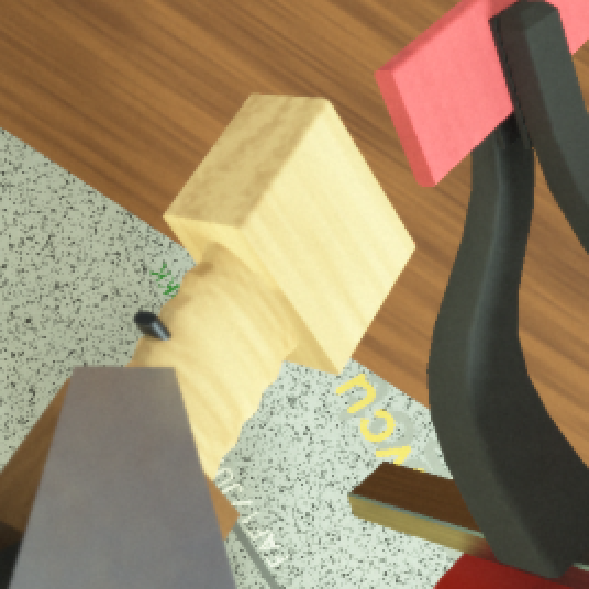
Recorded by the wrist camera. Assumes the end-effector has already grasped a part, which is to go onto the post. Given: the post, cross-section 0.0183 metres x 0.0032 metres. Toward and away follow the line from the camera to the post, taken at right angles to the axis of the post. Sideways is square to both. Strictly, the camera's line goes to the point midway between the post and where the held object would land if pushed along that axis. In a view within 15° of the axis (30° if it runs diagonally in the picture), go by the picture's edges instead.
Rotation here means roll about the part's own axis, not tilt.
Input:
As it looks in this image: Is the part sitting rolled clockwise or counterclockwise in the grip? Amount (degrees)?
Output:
23° counterclockwise
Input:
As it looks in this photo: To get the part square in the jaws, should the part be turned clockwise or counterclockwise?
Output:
clockwise
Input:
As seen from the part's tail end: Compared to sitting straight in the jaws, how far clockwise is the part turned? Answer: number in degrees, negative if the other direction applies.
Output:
-23
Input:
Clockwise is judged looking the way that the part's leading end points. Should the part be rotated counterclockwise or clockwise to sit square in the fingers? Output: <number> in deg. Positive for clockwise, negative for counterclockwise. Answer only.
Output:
23
